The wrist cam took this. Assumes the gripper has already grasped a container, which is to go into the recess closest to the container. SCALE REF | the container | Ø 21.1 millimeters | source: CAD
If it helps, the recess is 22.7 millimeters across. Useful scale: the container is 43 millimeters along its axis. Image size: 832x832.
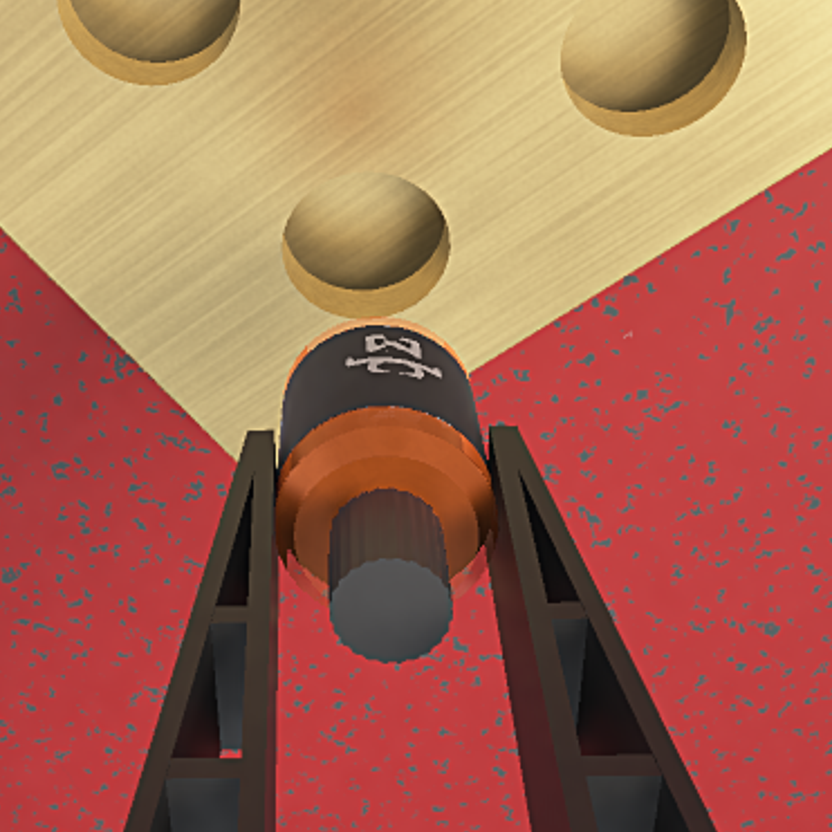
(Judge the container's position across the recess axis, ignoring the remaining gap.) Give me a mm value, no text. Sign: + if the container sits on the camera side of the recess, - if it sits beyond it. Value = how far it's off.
1
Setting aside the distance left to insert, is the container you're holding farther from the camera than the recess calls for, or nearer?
Nearer
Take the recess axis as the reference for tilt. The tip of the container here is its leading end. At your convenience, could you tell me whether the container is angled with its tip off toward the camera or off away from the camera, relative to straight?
Away
